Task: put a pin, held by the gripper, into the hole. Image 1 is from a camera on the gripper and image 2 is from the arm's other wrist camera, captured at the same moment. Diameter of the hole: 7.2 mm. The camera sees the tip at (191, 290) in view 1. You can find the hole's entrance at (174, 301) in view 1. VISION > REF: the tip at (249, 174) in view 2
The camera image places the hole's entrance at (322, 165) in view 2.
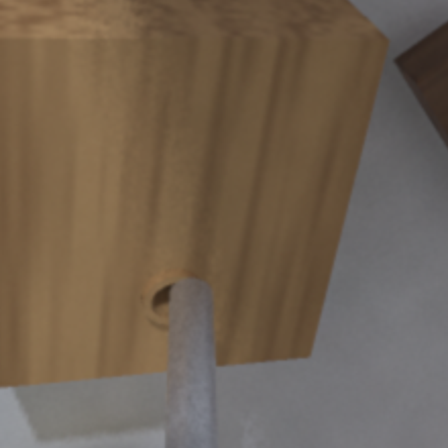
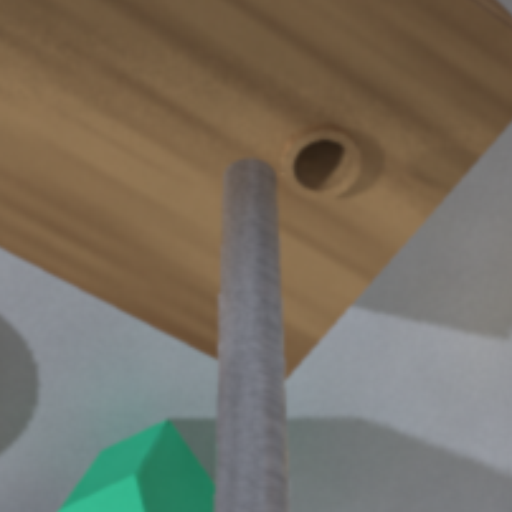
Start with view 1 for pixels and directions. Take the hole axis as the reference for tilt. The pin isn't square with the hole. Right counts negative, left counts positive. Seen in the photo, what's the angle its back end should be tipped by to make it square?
-13°
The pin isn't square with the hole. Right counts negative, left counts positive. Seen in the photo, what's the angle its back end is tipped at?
13°
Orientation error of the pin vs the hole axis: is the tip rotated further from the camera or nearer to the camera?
further
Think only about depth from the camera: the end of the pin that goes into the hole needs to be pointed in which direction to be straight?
Toward the camera
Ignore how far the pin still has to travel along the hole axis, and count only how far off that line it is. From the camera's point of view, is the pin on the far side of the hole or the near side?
The near side
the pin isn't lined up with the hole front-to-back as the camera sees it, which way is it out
forward, toward the camera
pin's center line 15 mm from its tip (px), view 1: (191, 379)
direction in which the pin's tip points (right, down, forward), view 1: [0.00, -0.51, 0.86]
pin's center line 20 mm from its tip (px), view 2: (251, 327)
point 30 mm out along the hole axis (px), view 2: (383, 335)
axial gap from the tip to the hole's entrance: 10.9 mm
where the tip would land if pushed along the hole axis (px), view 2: (238, 124)
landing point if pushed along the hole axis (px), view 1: (174, 239)
